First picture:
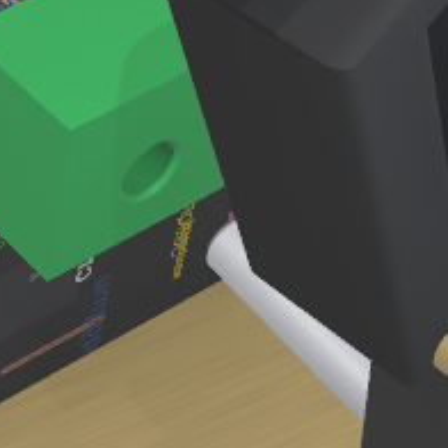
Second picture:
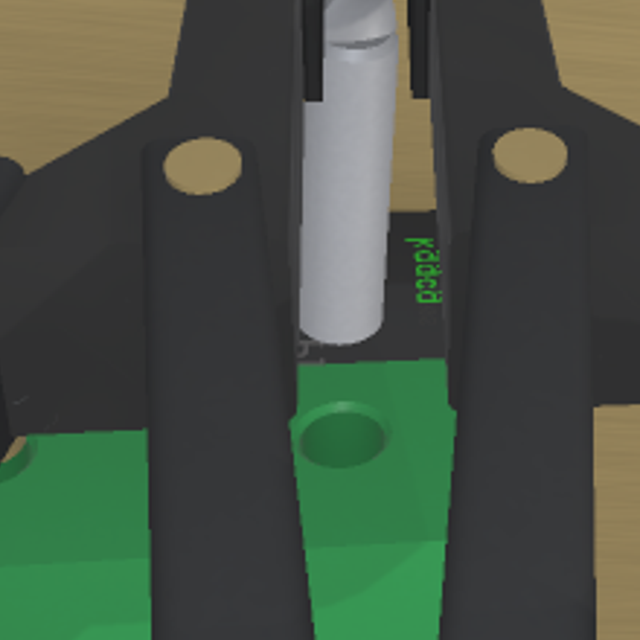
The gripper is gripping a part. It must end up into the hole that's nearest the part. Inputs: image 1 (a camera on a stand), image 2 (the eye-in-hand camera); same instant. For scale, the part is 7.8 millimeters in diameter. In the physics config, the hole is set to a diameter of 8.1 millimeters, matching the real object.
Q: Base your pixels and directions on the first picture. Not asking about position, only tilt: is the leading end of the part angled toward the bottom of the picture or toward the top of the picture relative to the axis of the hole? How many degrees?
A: up, 3°
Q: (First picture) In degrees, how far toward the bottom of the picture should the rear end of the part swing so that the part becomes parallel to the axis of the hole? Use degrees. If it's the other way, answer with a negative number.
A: -3
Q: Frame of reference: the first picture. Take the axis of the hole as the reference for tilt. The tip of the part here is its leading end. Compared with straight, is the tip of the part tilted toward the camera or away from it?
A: The tip is tilted 2° away from the camera.
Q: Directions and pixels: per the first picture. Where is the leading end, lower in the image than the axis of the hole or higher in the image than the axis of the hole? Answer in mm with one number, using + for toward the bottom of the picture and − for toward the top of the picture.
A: 0
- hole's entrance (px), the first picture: (151, 172)
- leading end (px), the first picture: (229, 237)
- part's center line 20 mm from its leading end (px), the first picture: (344, 353)
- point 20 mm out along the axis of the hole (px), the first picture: (267, 276)
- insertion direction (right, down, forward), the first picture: [-0.55, -0.64, 0.54]
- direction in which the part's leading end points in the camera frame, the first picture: [-0.50, -0.66, 0.56]
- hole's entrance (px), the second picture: (342, 434)
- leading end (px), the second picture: (339, 324)
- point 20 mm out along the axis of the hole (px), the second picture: (337, 262)
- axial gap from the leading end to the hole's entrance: 14 mm
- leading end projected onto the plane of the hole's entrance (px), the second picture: (342, 439)
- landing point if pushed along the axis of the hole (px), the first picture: (151, 167)
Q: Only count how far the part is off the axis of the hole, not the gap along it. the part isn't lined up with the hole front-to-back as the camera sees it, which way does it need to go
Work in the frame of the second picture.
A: back, away from the camera
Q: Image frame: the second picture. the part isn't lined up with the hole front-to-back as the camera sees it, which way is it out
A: forward, toward the camera
